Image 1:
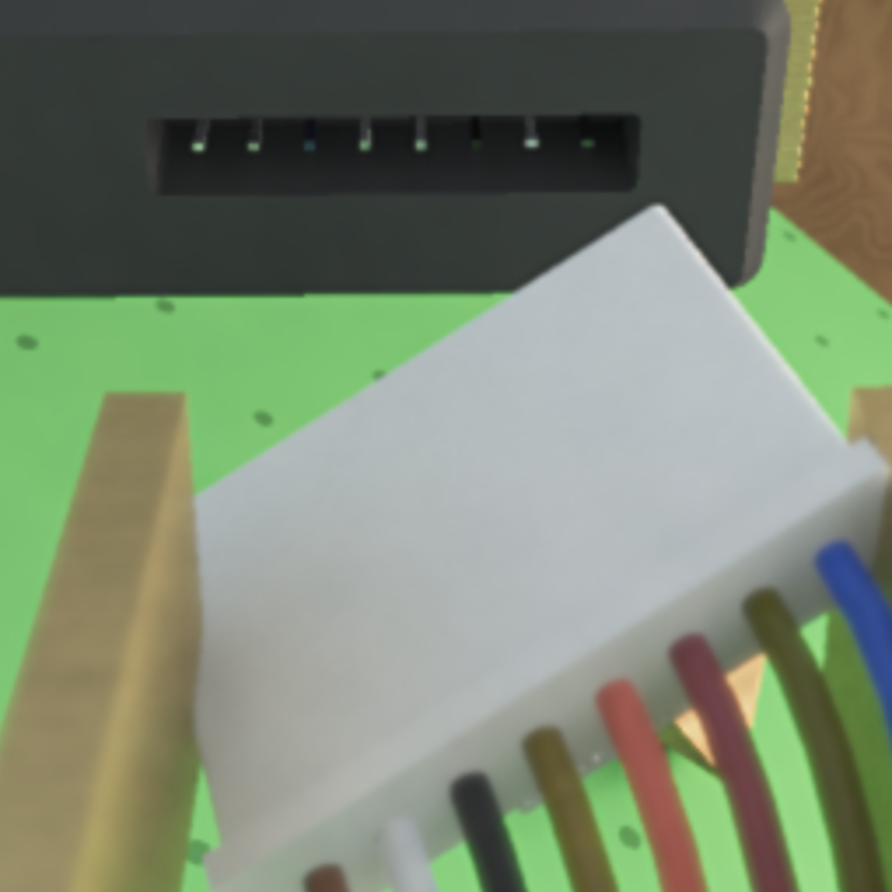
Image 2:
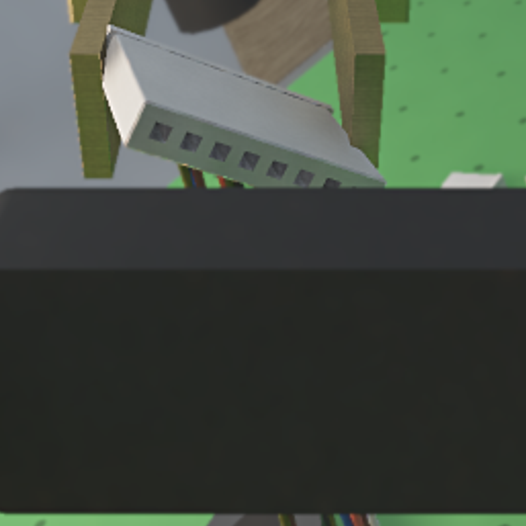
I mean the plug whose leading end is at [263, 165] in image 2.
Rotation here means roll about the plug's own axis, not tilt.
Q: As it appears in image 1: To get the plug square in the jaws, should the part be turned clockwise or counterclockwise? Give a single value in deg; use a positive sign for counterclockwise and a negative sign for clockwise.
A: -27
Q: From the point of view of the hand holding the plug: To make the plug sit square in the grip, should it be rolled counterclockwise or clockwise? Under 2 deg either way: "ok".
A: Clockwise
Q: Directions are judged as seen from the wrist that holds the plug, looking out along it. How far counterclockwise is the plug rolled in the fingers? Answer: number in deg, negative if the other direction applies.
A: +27
